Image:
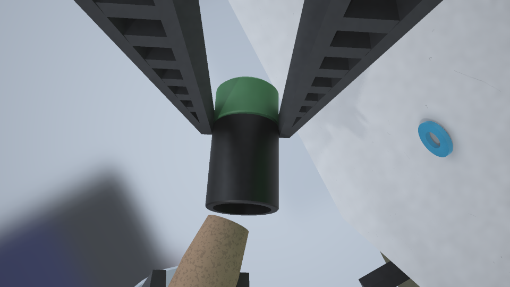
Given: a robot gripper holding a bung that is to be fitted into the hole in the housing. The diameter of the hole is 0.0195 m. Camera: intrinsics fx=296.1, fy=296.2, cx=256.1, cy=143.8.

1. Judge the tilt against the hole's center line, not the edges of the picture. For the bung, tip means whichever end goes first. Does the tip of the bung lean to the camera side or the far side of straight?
It leans to the far side, by 3°.

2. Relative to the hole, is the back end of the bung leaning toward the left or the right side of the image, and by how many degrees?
Toward the left side, 19 degrees

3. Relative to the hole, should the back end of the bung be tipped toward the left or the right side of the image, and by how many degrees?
Toward the right side, 19 degrees

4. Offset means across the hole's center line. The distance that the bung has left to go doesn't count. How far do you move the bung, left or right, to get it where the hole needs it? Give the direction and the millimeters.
4.4 mm right

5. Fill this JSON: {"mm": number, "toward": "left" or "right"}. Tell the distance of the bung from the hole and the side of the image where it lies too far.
{"mm": 4.4, "toward": "left"}

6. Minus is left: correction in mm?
4.4 mm
